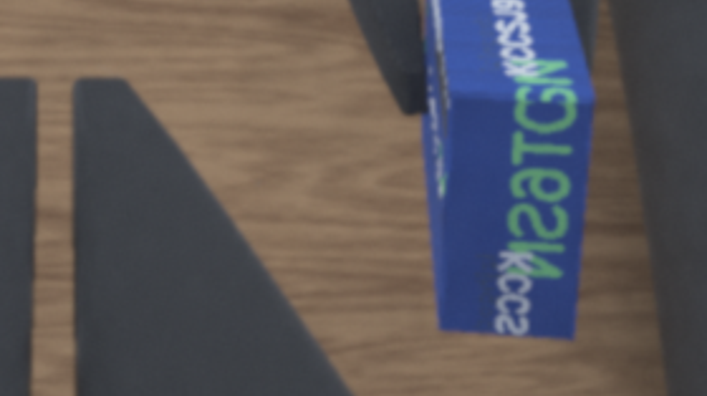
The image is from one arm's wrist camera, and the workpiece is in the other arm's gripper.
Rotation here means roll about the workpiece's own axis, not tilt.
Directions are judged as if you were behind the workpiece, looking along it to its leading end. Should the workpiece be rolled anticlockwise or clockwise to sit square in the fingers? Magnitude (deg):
Clockwise, 5°
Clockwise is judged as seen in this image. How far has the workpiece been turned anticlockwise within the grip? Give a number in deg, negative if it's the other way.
-5
